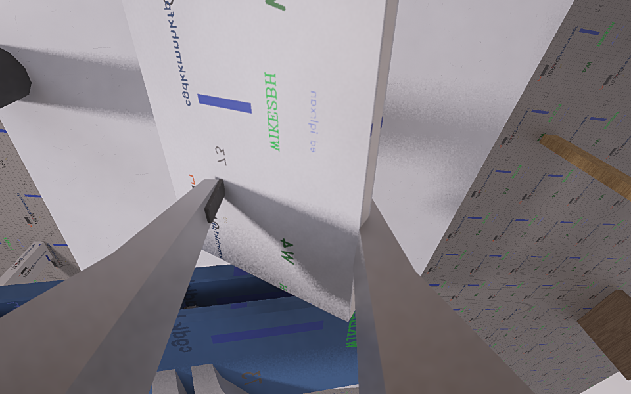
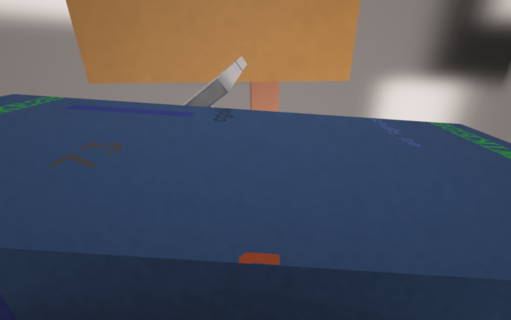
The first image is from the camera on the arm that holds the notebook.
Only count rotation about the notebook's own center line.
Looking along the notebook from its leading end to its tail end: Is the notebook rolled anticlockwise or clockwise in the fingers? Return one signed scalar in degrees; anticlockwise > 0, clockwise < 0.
28
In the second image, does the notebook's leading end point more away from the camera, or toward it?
toward
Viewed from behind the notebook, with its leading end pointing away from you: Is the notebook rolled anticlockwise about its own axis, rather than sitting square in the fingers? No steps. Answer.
no
